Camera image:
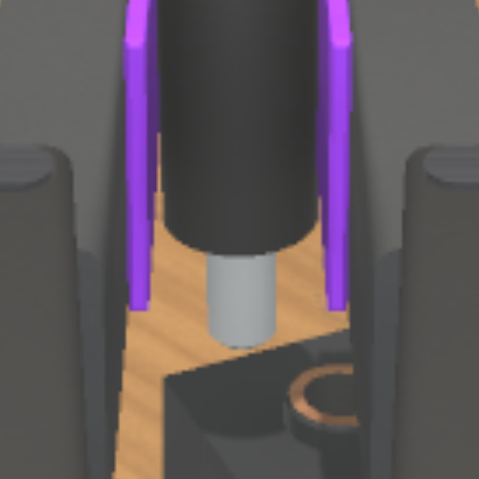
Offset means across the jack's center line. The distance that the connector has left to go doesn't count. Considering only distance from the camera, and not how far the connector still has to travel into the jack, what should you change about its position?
Move it closer to the camera
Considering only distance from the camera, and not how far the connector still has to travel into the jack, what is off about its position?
It is too far from the camera
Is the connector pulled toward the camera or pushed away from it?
pushed
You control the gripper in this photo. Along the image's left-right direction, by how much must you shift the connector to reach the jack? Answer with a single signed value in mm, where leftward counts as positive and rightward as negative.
-7.8 mm
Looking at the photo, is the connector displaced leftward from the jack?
Yes
